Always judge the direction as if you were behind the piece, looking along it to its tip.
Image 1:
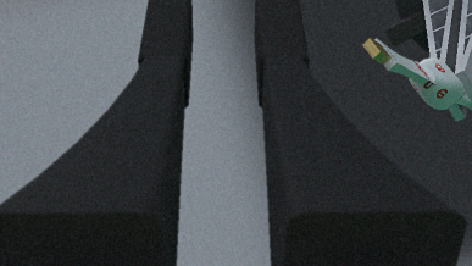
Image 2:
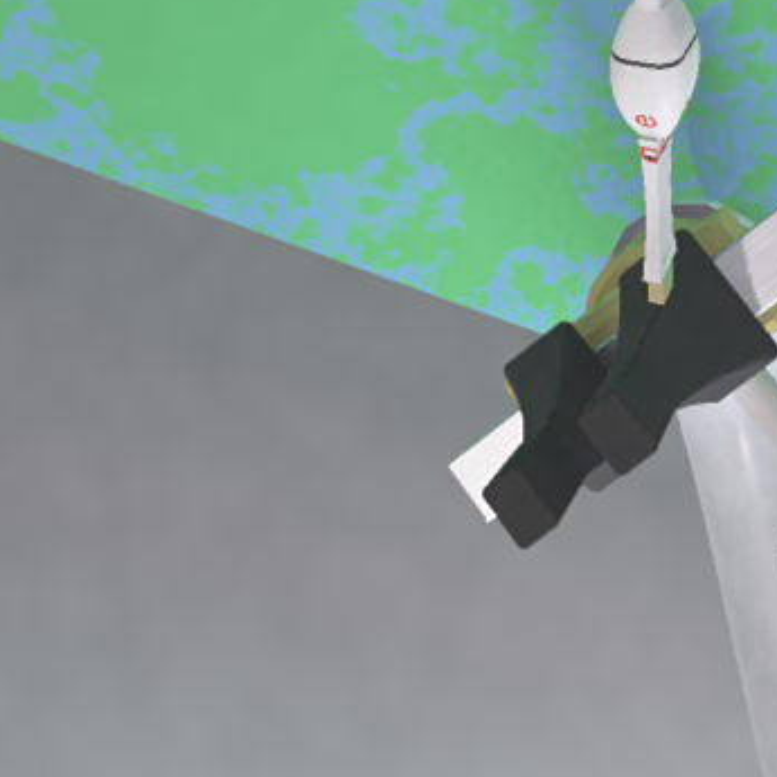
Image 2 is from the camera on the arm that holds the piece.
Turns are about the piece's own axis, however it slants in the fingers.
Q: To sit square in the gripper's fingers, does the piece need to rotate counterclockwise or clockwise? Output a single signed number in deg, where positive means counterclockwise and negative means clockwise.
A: +19
